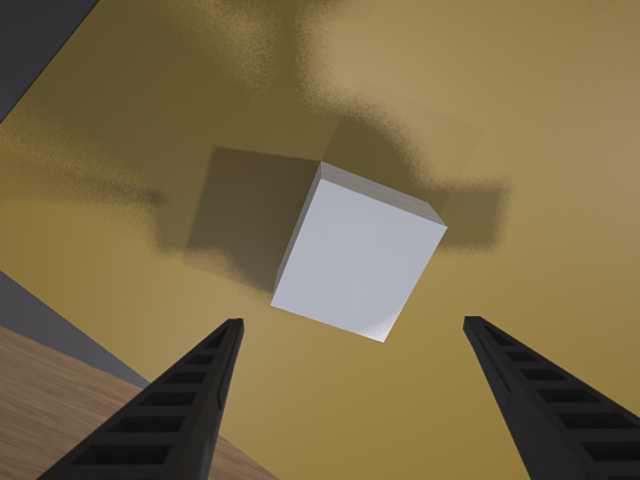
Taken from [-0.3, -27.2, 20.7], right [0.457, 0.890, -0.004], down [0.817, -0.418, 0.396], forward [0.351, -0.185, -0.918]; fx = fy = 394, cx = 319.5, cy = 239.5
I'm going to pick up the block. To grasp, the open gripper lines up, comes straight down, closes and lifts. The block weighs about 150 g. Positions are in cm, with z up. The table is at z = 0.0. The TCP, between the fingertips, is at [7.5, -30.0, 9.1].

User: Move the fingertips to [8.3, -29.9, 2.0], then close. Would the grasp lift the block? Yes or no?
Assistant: Yes

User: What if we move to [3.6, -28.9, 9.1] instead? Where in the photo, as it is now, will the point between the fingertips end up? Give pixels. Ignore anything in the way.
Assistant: [331, 218]

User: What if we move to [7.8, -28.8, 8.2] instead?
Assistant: [382, 301]

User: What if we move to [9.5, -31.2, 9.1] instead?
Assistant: [347, 375]
